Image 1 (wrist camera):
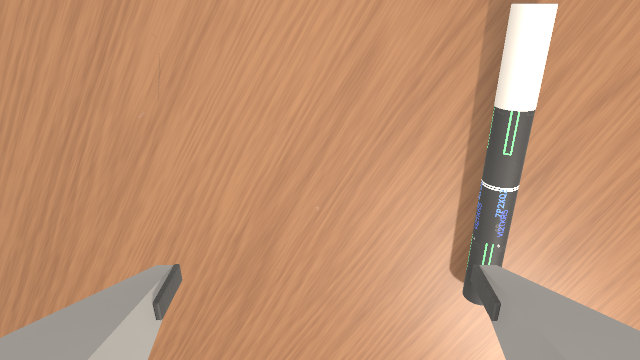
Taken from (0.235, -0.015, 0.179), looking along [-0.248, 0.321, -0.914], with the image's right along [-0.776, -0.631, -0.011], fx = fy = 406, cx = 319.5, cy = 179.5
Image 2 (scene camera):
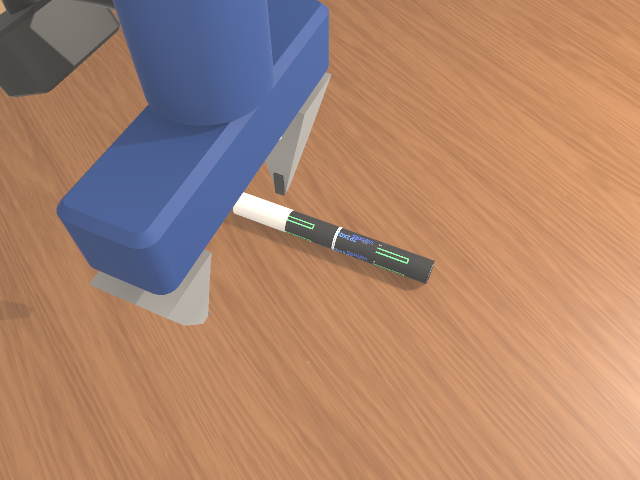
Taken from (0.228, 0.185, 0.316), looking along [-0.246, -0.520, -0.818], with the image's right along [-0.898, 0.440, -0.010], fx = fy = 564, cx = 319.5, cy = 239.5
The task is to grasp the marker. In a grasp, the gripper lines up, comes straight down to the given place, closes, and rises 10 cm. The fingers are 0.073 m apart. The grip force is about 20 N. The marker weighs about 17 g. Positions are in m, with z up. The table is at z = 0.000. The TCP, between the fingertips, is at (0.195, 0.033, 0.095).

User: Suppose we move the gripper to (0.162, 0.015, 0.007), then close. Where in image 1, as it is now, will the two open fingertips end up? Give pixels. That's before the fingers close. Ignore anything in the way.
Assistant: (328, 166) and (488, 165)

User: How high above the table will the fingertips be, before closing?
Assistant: 0.007 m

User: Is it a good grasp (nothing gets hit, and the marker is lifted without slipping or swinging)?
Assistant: No

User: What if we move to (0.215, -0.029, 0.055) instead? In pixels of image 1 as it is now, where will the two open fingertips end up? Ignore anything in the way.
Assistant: (283, 6) and (544, 4)

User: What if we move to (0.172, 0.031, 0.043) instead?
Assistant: (281, 215) and (473, 215)

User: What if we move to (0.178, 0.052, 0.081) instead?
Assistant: (213, 313) and (449, 314)
